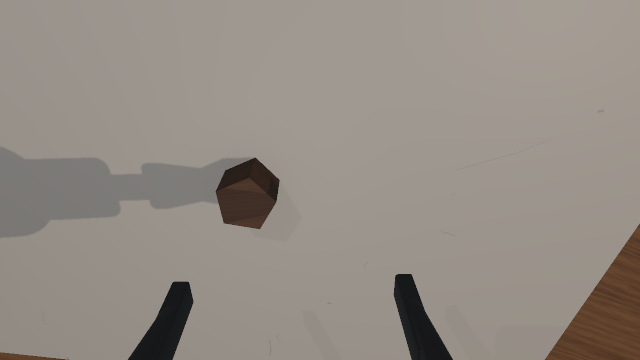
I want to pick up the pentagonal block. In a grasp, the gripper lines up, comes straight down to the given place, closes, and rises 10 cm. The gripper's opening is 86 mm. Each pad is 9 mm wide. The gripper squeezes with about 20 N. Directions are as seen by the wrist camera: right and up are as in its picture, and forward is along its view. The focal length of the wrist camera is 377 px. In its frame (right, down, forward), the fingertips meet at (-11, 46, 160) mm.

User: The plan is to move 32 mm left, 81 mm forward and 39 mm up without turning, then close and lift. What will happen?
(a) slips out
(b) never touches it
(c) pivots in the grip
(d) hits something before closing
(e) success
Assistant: e
